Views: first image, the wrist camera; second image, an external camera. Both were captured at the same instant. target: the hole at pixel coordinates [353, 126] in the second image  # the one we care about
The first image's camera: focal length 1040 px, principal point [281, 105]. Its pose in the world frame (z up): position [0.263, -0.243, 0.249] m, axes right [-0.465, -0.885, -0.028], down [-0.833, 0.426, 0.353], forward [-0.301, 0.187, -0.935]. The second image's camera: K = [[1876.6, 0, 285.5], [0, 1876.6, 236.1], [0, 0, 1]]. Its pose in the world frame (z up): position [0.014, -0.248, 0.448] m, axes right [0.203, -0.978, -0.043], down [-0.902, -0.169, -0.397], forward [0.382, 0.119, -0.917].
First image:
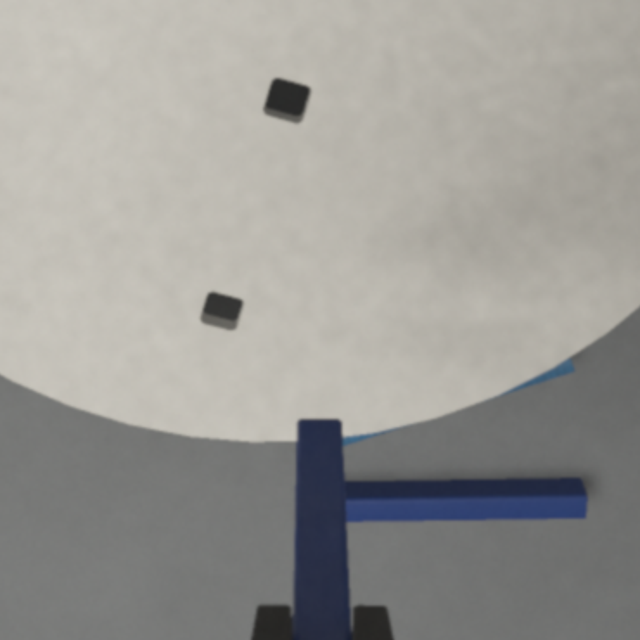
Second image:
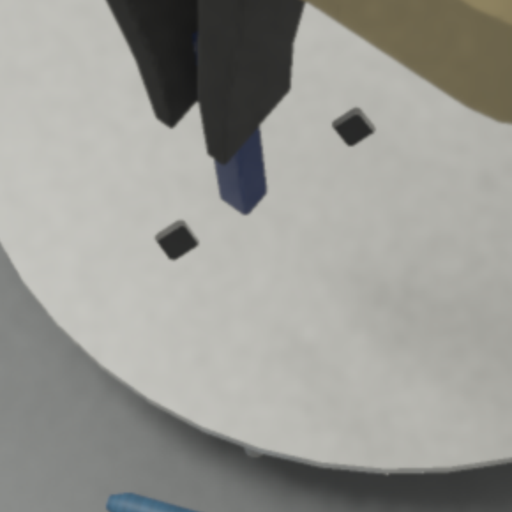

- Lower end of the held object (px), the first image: [319, 436]
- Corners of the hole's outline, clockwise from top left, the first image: [272, 75], [313, 87], [301, 125], [261, 114]
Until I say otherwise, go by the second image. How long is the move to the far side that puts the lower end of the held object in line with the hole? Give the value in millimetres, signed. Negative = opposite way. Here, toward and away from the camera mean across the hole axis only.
35
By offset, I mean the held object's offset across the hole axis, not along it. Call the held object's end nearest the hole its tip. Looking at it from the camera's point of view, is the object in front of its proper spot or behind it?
front
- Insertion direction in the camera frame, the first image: [0.03, -0.35, 0.94]
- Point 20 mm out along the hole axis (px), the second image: [352, 85]
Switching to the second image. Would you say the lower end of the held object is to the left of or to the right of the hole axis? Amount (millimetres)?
25 mm left
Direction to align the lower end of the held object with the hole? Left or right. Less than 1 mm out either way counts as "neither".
Right
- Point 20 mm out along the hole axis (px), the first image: [284, 141]
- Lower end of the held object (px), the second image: [243, 194]
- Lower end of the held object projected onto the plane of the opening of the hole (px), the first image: [318, 295]
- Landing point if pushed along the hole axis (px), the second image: [256, 277]
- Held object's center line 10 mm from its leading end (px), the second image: [240, 172]
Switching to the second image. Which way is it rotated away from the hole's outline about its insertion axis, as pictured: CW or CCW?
CCW
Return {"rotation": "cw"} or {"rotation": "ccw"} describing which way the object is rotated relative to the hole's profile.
{"rotation": "ccw"}
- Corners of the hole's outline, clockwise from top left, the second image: [329, 123], [357, 104], [378, 130], [349, 148]
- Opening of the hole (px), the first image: [287, 100]
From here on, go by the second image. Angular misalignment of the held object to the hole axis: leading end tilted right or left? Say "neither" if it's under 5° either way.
neither
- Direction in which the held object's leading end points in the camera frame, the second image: [0.04, 0.40, 0.92]
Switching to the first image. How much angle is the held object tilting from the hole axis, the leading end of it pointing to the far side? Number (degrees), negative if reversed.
0
